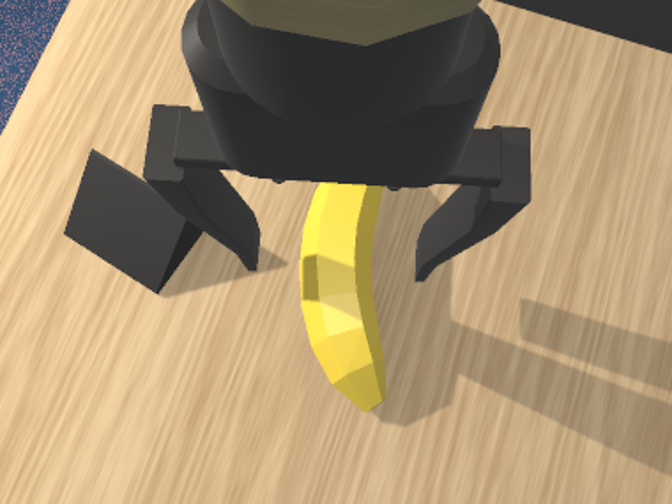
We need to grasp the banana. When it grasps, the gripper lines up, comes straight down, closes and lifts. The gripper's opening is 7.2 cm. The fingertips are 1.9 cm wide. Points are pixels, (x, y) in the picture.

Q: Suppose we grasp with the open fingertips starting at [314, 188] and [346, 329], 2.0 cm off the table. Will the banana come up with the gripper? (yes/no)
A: no
